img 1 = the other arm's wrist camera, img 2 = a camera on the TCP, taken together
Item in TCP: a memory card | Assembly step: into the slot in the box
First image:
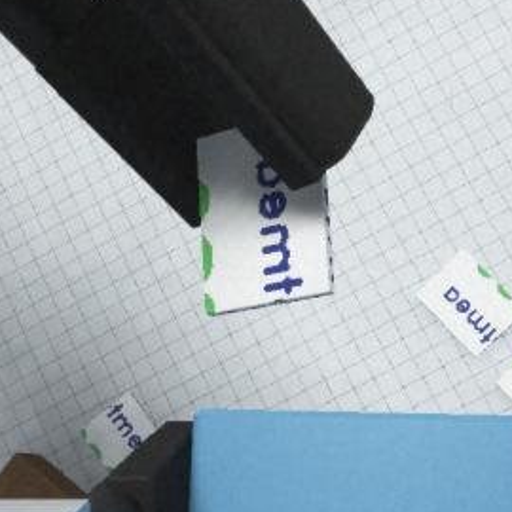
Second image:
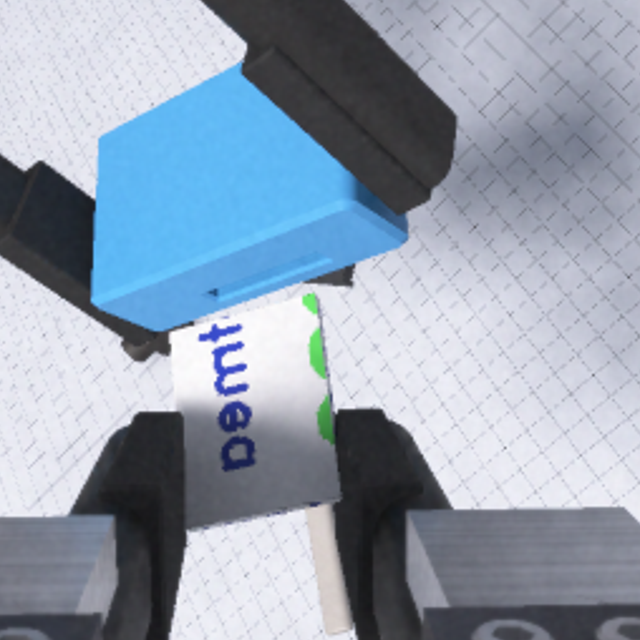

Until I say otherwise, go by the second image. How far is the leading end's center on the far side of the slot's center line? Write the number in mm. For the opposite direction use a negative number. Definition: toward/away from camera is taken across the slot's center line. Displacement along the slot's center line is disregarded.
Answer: -23
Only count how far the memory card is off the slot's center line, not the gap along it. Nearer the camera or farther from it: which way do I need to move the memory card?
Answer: Farther from it.
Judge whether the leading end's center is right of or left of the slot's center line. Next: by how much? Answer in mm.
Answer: 4 mm left
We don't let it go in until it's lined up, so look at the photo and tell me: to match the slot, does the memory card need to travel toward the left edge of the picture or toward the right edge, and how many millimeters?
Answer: Toward the right edge, 4 mm
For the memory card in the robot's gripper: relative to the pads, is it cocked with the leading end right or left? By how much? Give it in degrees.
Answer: 5° left
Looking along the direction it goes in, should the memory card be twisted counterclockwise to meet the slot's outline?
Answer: Yes.
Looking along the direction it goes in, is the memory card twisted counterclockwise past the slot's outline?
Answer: No.
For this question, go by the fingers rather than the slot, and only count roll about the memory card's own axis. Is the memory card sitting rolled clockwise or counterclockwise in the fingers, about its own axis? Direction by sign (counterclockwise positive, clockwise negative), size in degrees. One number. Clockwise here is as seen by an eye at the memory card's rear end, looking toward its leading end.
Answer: 22
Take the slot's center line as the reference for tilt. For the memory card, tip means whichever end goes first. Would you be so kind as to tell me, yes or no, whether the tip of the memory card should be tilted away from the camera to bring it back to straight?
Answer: No
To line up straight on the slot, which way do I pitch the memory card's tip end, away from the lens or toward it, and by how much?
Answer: Toward the lens, 4°
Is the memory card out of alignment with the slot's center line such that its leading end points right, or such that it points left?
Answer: left
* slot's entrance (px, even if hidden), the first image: (351, 417)
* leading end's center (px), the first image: (268, 305)
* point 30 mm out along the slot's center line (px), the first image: (356, 262)
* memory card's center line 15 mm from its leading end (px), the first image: (263, 219)
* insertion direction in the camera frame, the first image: [-0.03, 0.99, -0.10]
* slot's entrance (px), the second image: (264, 278)
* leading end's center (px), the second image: (243, 314)
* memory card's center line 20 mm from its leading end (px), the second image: (255, 436)
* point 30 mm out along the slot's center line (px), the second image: (267, 439)
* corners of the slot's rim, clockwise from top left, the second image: (204, 294), (315, 253), (328, 261), (218, 300)
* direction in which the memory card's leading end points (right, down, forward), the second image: [-0.10, -0.91, 0.41]
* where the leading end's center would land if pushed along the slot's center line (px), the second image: (242, 216)
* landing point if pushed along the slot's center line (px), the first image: (264, 405)
